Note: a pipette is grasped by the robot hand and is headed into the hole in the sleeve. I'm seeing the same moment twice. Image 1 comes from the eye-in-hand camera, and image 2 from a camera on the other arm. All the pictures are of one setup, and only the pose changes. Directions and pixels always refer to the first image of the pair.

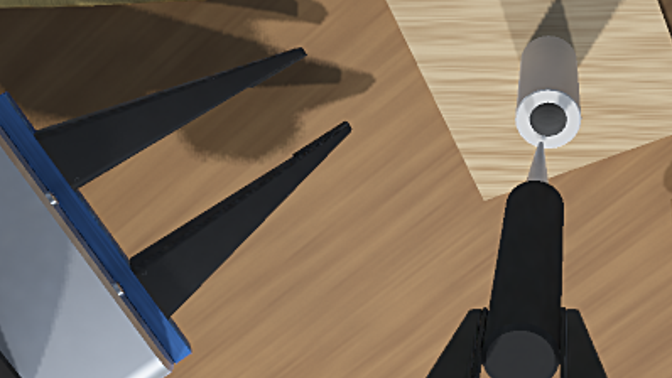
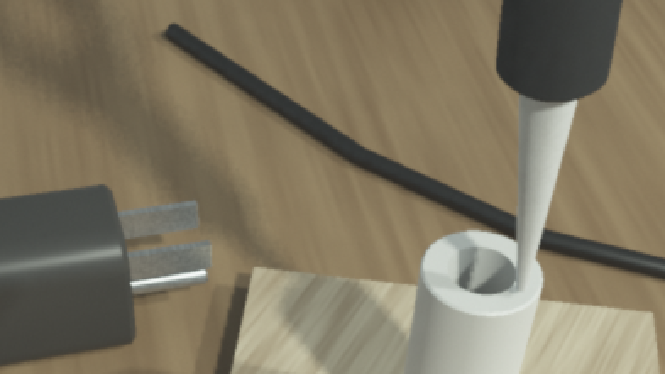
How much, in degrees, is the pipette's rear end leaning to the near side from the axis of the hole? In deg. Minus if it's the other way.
4
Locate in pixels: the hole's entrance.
(548, 119)
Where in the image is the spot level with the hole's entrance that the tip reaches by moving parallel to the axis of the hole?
(540, 141)

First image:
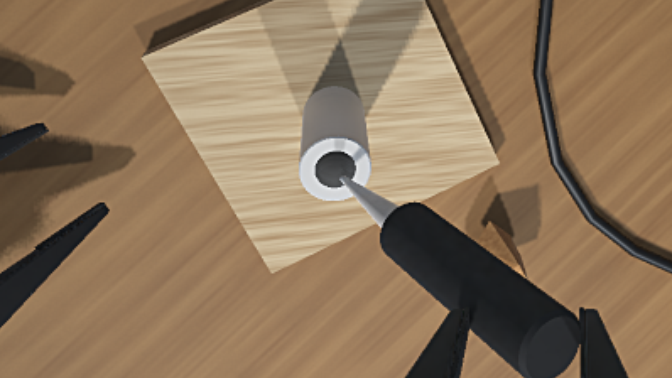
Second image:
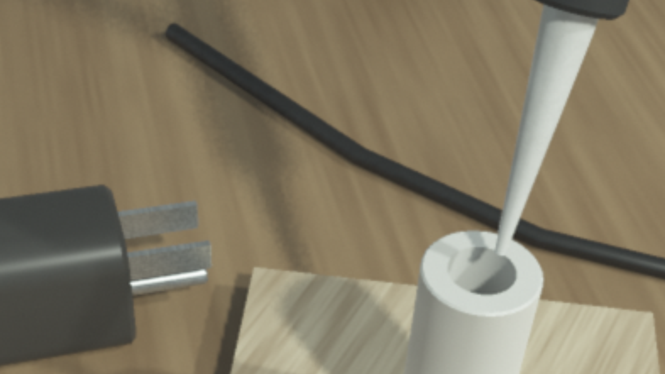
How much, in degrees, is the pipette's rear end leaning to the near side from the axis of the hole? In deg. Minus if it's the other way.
2
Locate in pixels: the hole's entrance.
(335, 169)
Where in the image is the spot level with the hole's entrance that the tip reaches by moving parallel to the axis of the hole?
(342, 174)

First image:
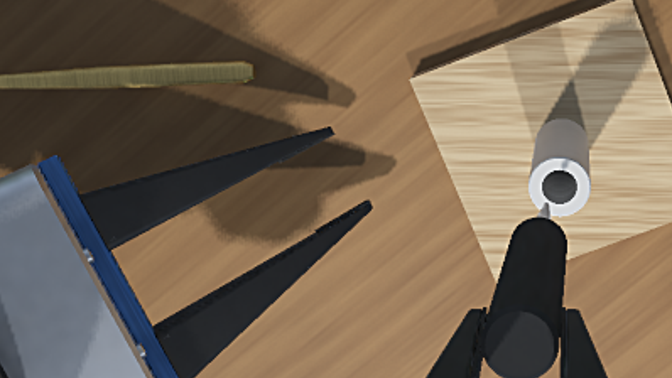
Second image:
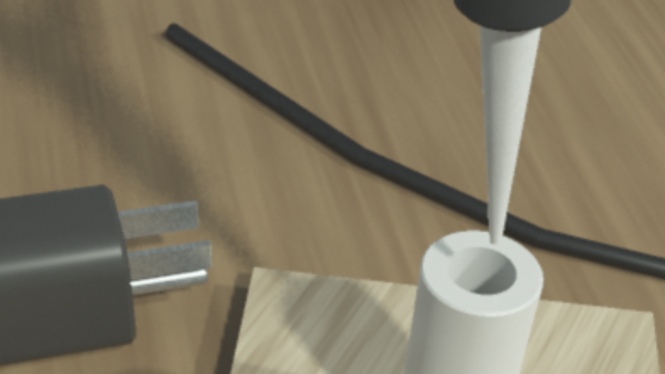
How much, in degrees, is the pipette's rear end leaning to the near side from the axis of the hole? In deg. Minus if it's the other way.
6
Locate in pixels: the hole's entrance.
(559, 187)
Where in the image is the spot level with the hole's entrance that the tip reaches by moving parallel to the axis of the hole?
(547, 193)

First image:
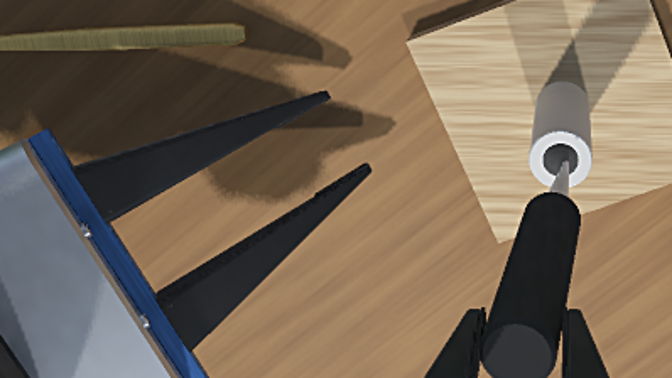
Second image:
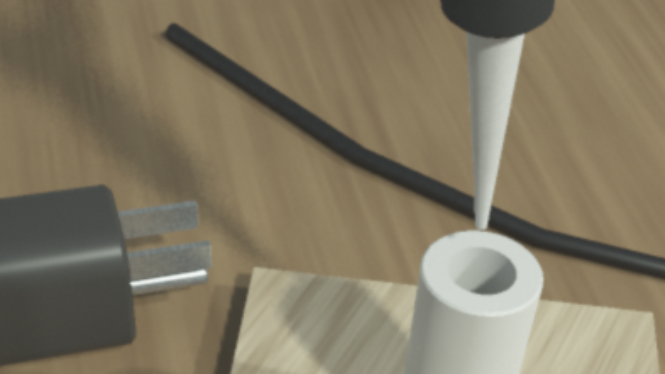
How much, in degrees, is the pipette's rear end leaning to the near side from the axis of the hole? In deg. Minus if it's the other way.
4
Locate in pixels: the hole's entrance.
(560, 160)
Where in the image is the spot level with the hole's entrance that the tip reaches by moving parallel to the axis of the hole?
(566, 153)
